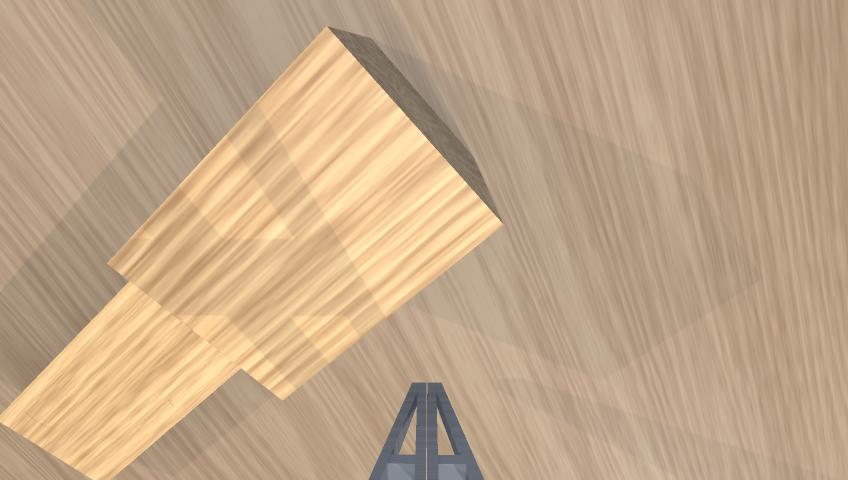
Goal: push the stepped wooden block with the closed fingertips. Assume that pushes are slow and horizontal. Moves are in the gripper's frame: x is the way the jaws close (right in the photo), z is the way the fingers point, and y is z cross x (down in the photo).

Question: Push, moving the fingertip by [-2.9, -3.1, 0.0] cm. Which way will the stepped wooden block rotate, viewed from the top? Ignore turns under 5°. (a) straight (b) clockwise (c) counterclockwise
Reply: a

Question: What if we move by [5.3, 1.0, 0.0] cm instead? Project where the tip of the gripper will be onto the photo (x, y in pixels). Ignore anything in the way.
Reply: [622, 420]

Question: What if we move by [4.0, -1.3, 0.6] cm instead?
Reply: [579, 334]
